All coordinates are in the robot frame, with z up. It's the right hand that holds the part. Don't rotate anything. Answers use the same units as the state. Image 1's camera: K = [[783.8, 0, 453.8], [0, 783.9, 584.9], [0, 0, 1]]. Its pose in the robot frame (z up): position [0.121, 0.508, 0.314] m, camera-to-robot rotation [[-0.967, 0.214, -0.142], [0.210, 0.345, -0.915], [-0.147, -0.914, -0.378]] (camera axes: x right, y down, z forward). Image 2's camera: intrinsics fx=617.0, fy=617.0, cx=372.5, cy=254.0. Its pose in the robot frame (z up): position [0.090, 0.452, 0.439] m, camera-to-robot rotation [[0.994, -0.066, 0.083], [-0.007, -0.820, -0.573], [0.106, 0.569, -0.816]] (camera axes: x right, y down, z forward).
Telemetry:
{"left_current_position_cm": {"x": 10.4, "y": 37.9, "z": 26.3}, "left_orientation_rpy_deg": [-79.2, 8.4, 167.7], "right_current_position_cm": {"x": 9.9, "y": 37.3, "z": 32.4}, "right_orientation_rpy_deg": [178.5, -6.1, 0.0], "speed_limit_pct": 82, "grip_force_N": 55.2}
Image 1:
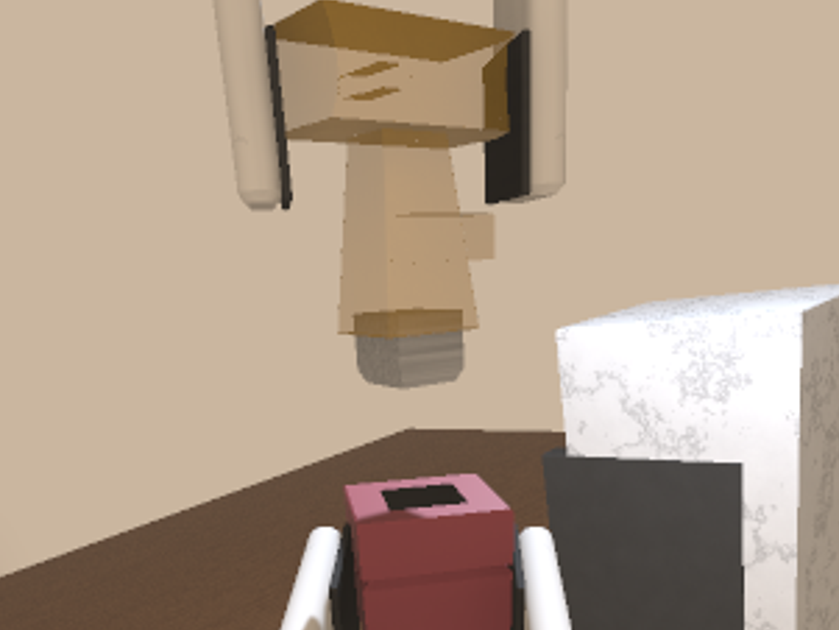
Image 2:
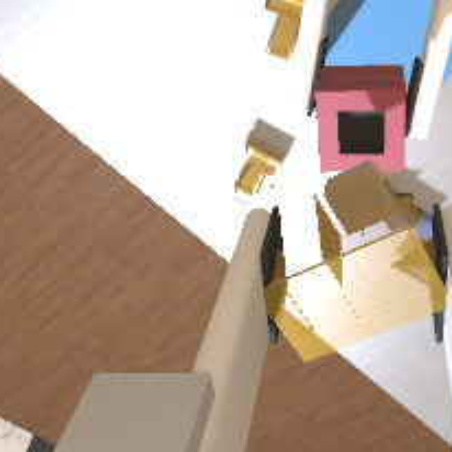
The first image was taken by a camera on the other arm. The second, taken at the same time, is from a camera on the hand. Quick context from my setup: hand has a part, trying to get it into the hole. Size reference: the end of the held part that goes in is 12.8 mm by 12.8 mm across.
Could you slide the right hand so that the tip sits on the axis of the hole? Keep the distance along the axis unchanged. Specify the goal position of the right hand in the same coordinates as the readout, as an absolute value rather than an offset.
{"x": 9.9, "y": 38.0, "z": 32.4}
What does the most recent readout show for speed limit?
82%
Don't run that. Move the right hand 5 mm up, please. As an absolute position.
{"x": 9.9, "y": 37.3, "z": 32.9}
